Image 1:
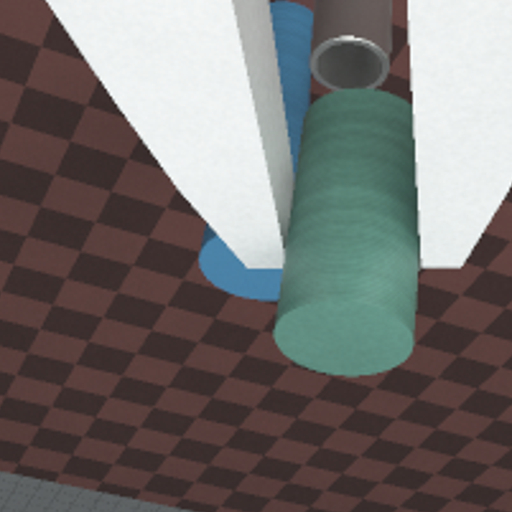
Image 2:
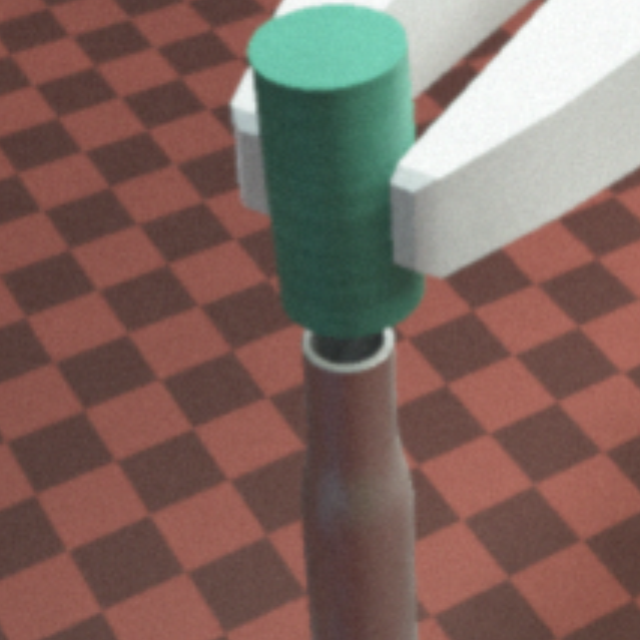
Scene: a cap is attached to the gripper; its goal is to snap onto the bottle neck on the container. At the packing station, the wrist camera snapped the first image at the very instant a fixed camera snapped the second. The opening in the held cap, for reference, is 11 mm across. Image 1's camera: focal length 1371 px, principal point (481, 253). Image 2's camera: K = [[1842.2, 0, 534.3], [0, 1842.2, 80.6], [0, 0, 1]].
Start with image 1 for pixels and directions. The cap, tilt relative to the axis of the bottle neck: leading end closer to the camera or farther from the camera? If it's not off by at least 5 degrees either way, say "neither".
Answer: neither
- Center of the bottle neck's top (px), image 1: (349, 66)
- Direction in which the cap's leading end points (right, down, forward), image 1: [0.03, -0.81, 0.59]
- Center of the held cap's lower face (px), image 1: (365, 128)
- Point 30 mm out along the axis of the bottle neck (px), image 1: (338, 255)
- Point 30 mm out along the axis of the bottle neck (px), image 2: (335, 118)
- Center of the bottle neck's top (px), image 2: (347, 338)
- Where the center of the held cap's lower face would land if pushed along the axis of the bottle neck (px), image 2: (356, 354)
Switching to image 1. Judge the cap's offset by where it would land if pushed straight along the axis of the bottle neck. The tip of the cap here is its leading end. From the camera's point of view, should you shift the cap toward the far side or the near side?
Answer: The near side
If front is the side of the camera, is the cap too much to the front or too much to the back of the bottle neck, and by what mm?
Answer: Too much to the back, 1.4 mm.
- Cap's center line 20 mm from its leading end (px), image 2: (337, 138)
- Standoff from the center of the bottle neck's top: 9.1 mm
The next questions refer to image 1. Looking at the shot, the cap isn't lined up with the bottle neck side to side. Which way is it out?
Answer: Right
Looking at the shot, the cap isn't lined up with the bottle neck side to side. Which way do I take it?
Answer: Left
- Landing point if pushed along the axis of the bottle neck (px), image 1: (367, 75)
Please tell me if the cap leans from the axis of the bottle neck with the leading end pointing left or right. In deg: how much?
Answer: 2 degrees right
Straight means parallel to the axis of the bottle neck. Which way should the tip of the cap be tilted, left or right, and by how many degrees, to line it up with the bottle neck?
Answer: Left, 2 degrees
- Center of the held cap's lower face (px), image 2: (353, 291)
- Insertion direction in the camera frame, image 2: [-0.02, 0.82, 0.57]
